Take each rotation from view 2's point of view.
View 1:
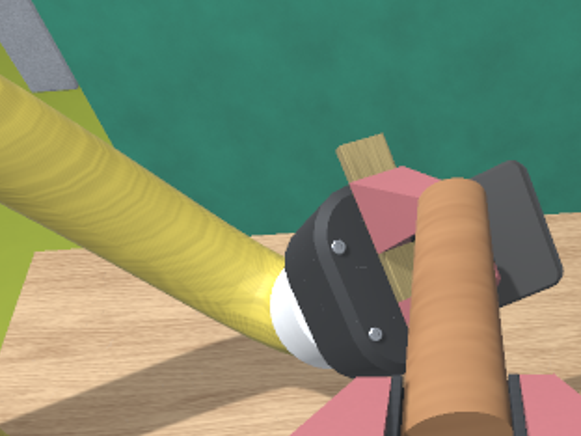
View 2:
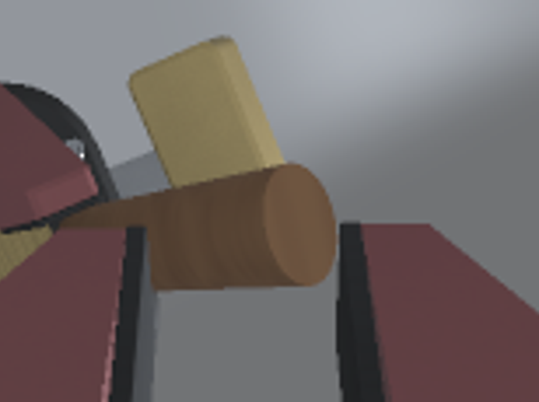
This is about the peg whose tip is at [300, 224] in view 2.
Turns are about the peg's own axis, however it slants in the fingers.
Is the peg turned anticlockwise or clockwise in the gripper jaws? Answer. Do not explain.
clockwise
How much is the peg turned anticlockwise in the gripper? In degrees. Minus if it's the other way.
-9.8
